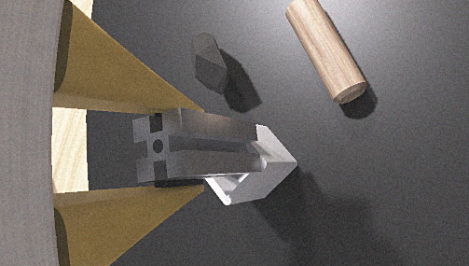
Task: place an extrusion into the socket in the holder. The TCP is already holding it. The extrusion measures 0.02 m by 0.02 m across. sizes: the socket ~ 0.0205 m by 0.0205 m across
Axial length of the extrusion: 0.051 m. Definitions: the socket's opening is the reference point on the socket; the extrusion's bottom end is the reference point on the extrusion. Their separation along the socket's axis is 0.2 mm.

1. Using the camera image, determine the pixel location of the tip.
[237, 150]
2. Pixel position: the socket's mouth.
[227, 162]
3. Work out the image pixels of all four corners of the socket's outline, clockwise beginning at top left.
[229, 127], [258, 163], [226, 196], [199, 160]
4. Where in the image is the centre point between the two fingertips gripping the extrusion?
[198, 150]
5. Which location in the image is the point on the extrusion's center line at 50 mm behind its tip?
[160, 146]
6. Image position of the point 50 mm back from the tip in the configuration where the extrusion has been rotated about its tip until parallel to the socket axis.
[160, 146]
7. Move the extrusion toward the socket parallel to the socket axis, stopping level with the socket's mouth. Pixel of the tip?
[237, 150]
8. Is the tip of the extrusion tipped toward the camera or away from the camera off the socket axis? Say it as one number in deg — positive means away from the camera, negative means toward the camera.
0
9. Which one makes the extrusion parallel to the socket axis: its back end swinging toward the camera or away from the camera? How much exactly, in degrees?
0 deg
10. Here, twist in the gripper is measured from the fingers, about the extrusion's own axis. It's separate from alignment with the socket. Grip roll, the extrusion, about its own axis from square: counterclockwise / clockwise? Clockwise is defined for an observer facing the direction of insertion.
counterclockwise
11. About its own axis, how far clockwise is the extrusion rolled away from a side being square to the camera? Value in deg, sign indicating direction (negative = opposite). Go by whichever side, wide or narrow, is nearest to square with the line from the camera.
-11
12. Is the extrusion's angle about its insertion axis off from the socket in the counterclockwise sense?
No.
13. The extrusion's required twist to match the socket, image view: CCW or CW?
CCW
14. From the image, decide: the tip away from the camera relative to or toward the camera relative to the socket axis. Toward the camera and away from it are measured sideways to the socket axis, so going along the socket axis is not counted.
toward
